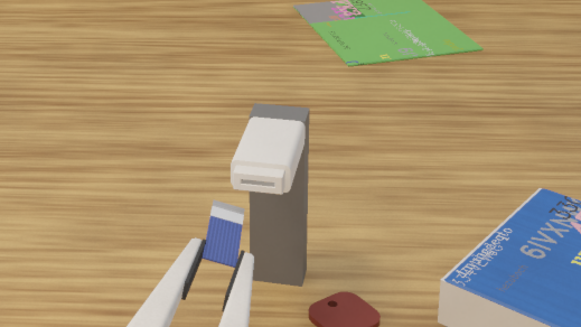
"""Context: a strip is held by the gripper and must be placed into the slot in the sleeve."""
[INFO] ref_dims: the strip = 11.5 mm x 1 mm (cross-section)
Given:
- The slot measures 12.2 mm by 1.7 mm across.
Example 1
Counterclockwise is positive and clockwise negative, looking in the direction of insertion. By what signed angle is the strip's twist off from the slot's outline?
-16°
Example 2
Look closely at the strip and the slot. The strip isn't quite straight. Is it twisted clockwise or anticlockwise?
clockwise
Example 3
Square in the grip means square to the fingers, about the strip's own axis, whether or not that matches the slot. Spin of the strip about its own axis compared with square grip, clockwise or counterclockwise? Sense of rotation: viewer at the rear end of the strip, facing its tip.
Clockwise
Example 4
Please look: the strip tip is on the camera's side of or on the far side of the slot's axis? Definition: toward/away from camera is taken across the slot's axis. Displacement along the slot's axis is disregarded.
Far side
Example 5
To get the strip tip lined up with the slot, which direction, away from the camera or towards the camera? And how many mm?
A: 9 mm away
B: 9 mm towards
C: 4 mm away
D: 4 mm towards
B
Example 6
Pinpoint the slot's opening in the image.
(257, 183)
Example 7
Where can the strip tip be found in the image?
(228, 205)
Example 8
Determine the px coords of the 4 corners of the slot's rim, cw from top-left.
(240, 179), (274, 183), (274, 187), (240, 183)
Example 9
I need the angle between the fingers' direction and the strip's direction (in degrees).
7°
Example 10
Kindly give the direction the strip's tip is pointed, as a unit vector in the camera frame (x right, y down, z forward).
[0.12, -0.37, 0.92]
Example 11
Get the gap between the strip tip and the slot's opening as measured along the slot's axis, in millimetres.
6 mm
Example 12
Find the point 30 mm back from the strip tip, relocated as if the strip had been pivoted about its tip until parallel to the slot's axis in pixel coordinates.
(209, 253)
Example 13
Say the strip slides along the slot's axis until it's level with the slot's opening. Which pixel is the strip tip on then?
(232, 197)
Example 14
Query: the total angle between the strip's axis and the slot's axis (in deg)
7°
